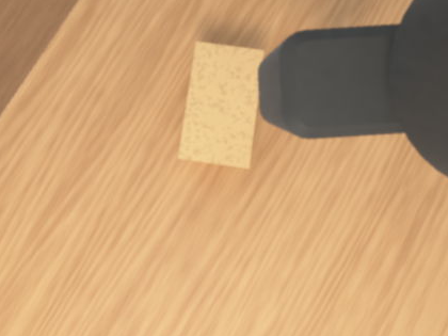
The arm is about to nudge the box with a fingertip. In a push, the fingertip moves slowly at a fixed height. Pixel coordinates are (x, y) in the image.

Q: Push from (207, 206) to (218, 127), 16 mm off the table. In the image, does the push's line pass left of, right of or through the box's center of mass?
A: Through it

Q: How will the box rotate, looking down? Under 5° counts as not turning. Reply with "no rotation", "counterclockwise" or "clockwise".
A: no rotation
